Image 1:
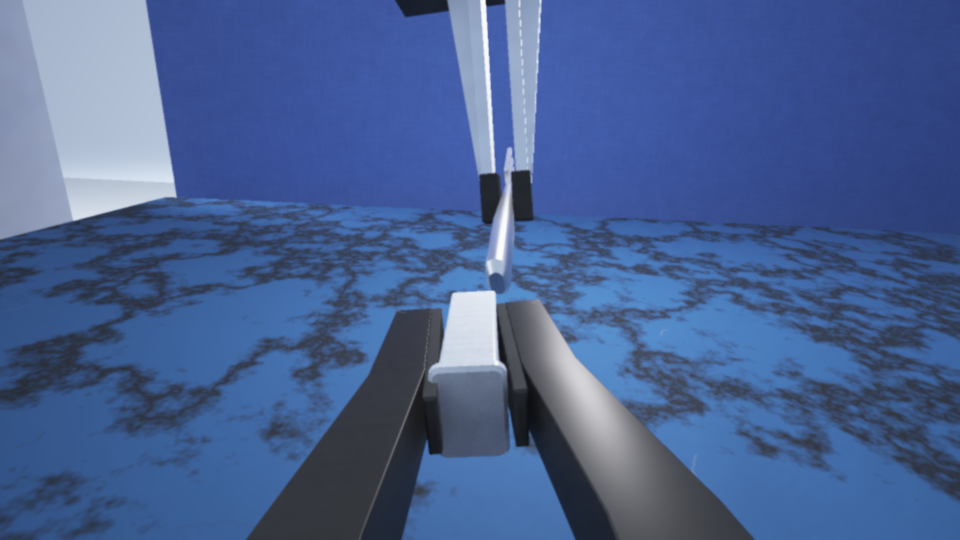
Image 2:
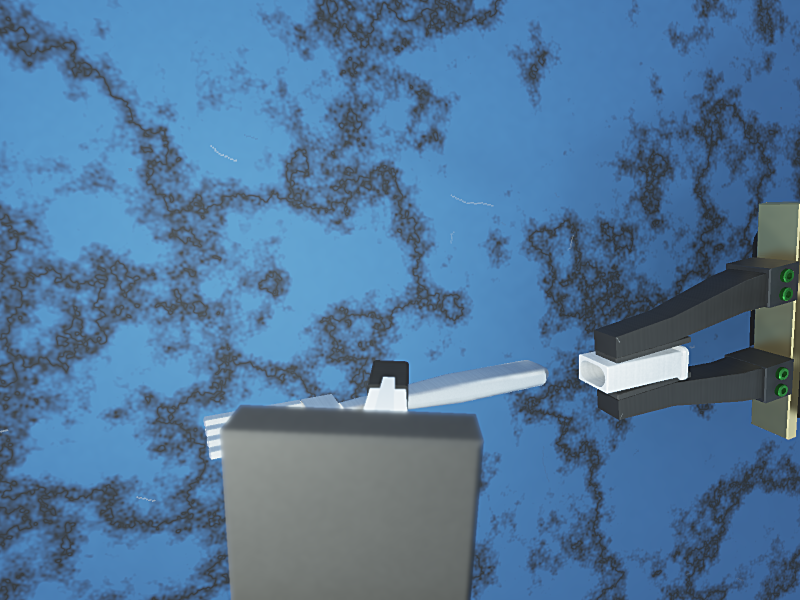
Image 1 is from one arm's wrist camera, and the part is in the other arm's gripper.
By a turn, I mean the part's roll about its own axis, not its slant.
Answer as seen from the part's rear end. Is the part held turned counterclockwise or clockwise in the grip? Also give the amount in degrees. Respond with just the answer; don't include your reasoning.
3° clockwise
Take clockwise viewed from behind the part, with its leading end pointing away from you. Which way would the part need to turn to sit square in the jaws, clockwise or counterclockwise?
counterclockwise
